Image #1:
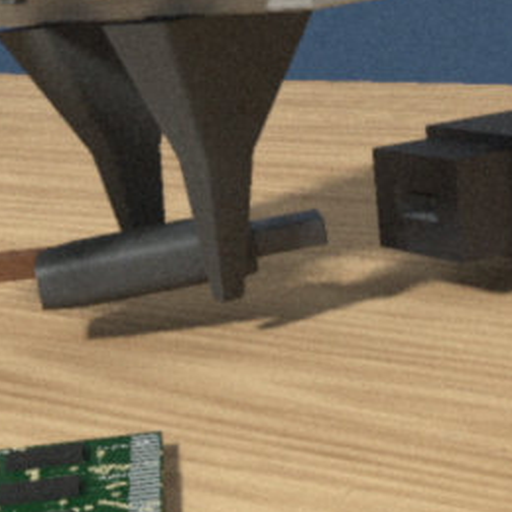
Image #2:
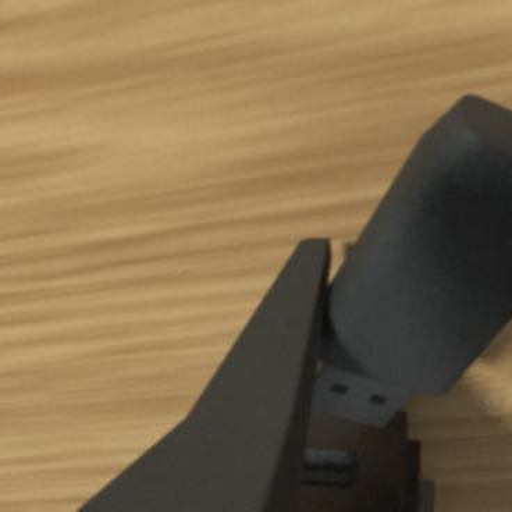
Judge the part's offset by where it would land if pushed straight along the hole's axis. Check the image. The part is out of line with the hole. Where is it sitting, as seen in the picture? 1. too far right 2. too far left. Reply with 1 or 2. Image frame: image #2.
1

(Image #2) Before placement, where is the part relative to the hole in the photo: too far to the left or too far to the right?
It's too far to the right.

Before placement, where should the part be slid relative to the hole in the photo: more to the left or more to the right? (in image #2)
It should be slid more to the left.

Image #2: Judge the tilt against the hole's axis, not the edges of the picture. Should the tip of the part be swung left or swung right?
It should be swung right.

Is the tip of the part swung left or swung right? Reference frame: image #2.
It's swung left.

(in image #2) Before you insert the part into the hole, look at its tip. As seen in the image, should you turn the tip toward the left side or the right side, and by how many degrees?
The right side, 27 degrees

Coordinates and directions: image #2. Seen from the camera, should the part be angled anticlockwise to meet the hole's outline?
No

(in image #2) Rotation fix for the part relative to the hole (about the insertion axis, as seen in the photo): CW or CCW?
CW

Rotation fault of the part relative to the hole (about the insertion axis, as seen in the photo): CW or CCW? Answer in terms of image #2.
CCW
